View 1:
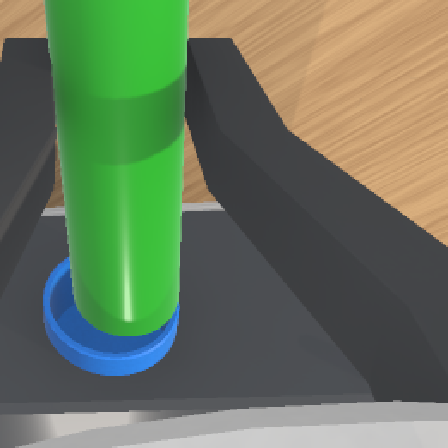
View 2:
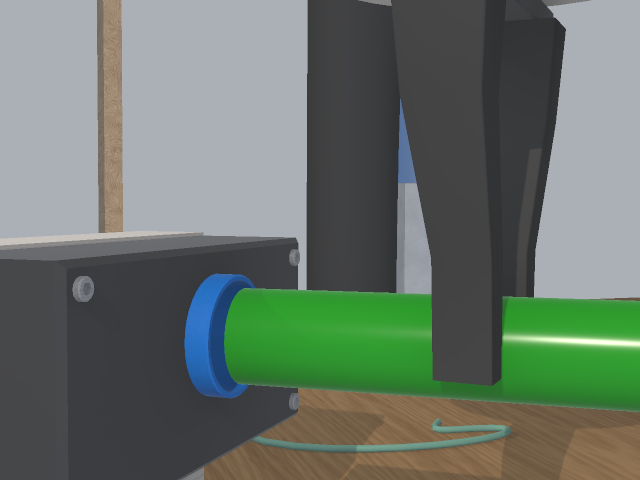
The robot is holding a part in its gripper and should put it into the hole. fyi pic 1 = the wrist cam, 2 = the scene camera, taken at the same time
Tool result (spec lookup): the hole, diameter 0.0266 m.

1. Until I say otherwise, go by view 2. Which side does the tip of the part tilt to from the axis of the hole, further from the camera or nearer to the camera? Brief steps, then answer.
Tip at (244,335)
50 mm back along its center line: (458,346)
If it were straight, that would be at (455,350)
The difference has a component of 3.0 px further from the camera
At about 1.05 px/mm, that's 3.0 / 1.05 = 2.9 mm
Its back end leans asin(2.9 / 50) = 3° that way, so its tip points nearer to the camera
Answer: nearer
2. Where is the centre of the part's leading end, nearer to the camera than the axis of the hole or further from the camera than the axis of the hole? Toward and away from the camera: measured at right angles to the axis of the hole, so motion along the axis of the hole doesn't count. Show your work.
View 2: tip at (244,335), hole at (237,336)
View 1: tip at (125,290), hole at (110,298)
Let g be the gap along the axis, d the offset away from view 2's camera, and s the offset downward in view 2
s ≈ -0.2 mm
In view 2 it looks 1.6 mm out along the axis: 0.89 g + 0.45 d = 1.6
In view 1 it looks 3.1 mm across the axis (right is positive): -1.0 d + 0.04 s = 3.1
Solving: g = 3.4 mm, d = -3.1 mm
Answer: nearer
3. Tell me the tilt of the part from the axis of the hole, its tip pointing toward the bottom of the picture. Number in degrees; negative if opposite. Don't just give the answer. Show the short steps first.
Tip at (244,335)
50 mm back along its center line: (458,346)
If it were straight, that would be at (455,350)
The difference has a component of 3.6 px toward the top of the picture
At about 4.72 px/mm, that's 3.6 / 4.72 = 0.8 mm
Its back end leans asin(0.8 / 50) = 1° that way, so its tip points toward the bottom of the picture
Answer: 1
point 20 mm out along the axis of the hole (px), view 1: (112,235)
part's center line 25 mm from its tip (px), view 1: (122,208)
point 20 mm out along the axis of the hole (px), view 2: (315,341)
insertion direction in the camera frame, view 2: [-0.93, -0.02, 0.37]
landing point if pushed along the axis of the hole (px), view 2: (231,335)
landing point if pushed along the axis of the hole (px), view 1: (124,300)
